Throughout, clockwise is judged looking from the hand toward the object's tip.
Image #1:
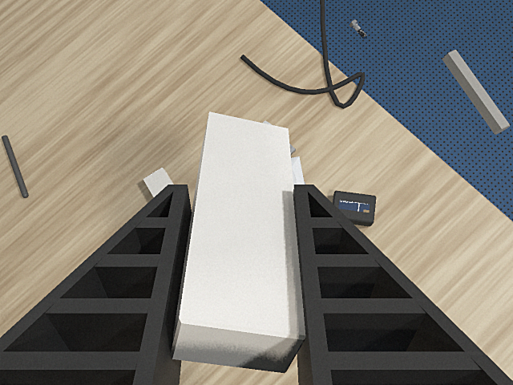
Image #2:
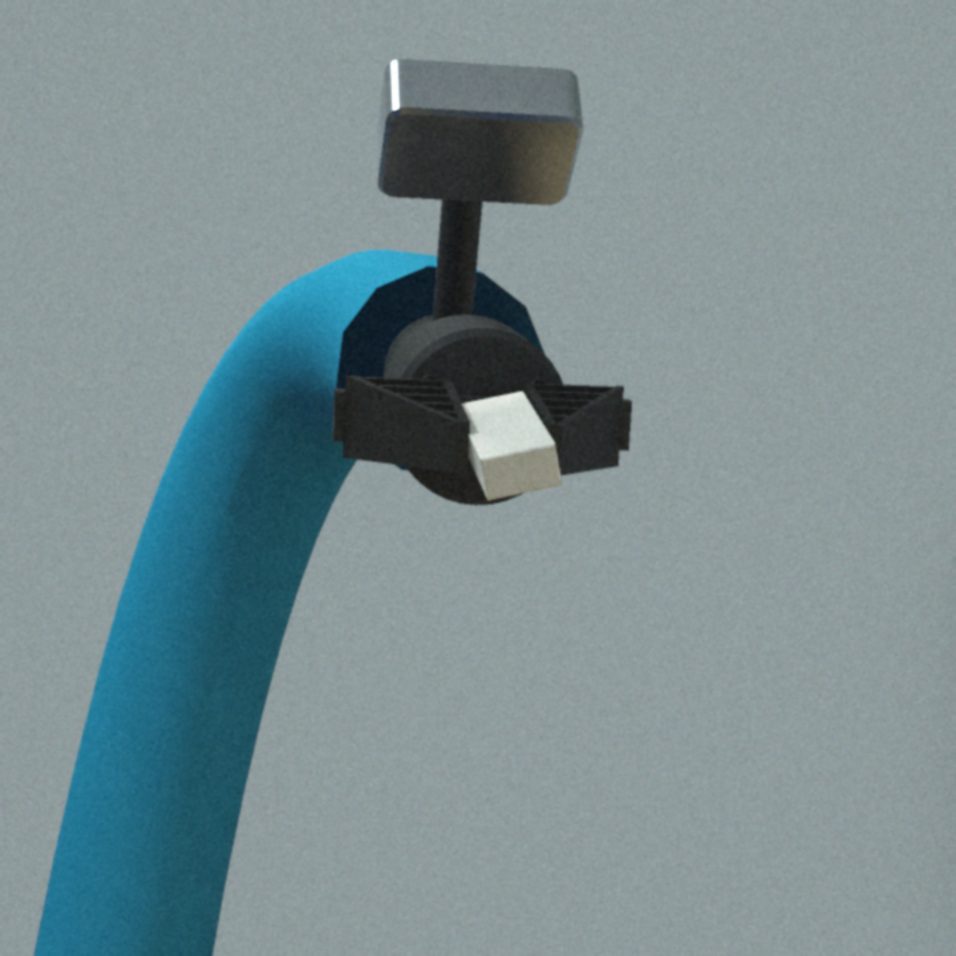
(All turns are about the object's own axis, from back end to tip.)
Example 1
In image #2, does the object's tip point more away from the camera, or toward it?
toward

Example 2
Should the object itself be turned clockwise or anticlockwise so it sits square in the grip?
anticlockwise

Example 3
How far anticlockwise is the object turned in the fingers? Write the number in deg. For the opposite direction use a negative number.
-14
